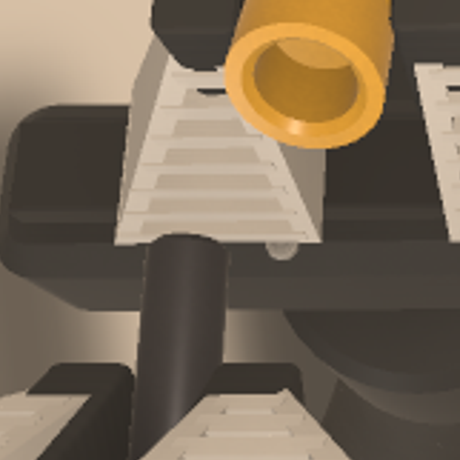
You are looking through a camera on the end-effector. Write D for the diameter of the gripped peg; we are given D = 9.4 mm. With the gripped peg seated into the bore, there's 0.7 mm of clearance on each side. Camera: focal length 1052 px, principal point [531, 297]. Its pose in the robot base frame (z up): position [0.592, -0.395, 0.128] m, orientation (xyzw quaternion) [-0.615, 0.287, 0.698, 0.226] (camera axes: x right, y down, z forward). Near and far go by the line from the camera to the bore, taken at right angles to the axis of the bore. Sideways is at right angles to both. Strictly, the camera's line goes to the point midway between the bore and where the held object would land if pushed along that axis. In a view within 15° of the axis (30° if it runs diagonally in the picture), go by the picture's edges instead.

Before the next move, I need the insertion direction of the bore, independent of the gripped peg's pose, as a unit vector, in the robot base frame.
[0.04, 1.00, -0.06]
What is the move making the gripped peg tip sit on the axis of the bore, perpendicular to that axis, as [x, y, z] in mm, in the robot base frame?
[19.1, -2.0, -19.9]
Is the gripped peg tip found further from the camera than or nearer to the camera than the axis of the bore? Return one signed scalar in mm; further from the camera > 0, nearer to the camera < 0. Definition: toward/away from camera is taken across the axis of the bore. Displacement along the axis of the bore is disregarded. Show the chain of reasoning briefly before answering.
Tip at [189, 243], bore at [304, 89]
Gap along the axis ≈ 1.7 mm
Pushed straight in, it lands at [192, 232]
Its miss has a component of 168.5 px further from the camera
Scale that way ≈ 6.32 px/mm
Offset = 168.5 / 6.32 = 26.7 mm
So: 26.7
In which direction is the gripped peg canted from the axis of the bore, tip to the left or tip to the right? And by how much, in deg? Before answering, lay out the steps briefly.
Tip at [189, 243]
20 mm back along its center line: [176, 411]
If it were straight, that would be at [146, 381]
The difference has a component of 35.7 px to the right
At about 9.58 px/mm, that's 35.7 / 9.58 = 3.7 mm
Its tail end leans asin(3.7 / 20) = 11° that way, so its tip points to the left
So: 11° left
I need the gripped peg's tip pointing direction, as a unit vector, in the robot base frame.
[0.45, 0.89, -0.08]
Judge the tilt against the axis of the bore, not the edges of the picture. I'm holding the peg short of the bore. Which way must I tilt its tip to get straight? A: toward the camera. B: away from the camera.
B
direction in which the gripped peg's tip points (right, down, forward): [-0.02, -0.96, 0.27]
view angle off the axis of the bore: 41°
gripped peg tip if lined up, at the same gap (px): [302, 99]
